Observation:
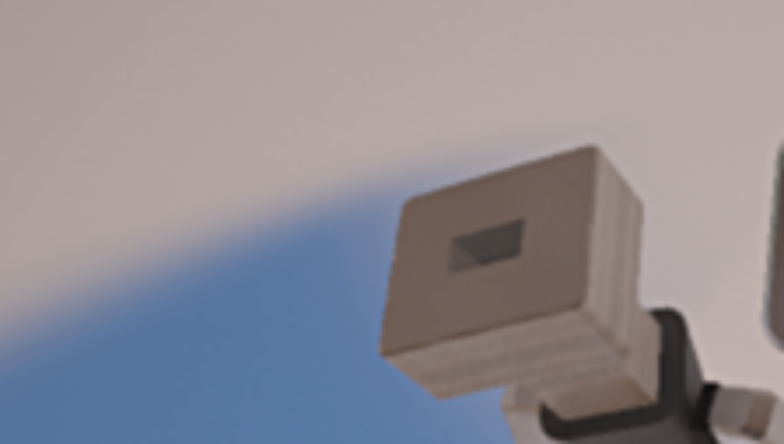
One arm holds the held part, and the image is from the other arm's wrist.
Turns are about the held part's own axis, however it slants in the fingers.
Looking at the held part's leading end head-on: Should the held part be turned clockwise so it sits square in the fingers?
yes
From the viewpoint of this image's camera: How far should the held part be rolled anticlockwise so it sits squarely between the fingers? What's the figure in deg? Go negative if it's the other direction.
-14.7
